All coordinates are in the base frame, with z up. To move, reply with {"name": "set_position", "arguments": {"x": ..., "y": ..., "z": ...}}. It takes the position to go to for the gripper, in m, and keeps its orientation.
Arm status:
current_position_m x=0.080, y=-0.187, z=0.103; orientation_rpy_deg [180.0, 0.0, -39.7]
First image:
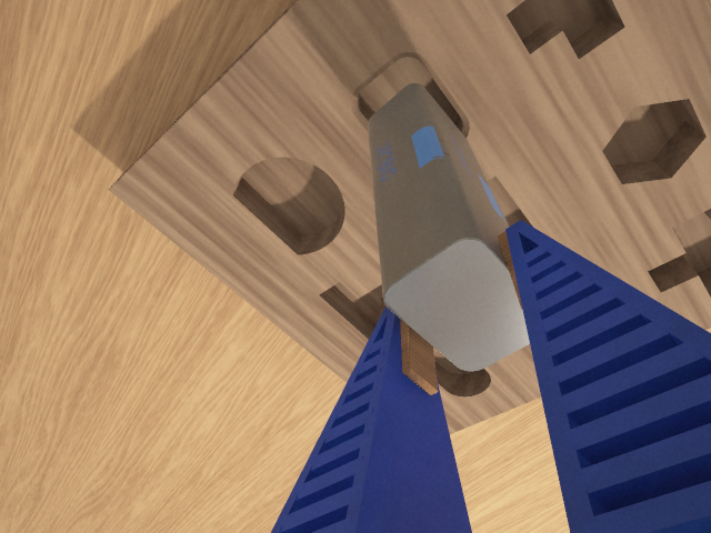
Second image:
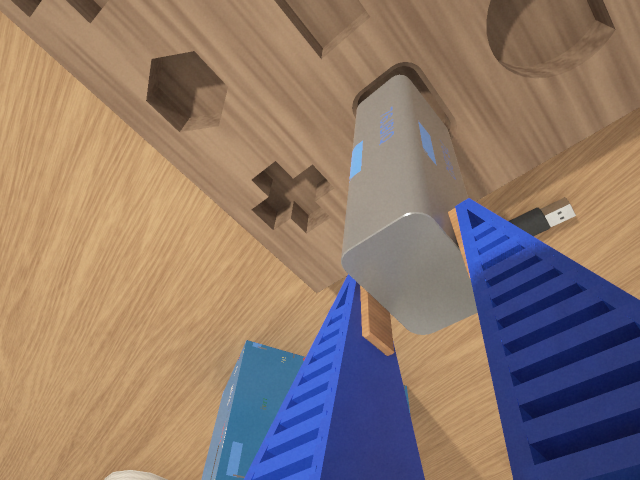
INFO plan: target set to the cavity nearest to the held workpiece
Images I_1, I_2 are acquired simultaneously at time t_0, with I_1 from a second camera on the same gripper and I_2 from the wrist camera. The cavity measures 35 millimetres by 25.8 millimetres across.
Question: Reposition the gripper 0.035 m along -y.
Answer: {"name": "set_position", "arguments": {"x": 0.080, "y": -0.222, "z": 0.103}}
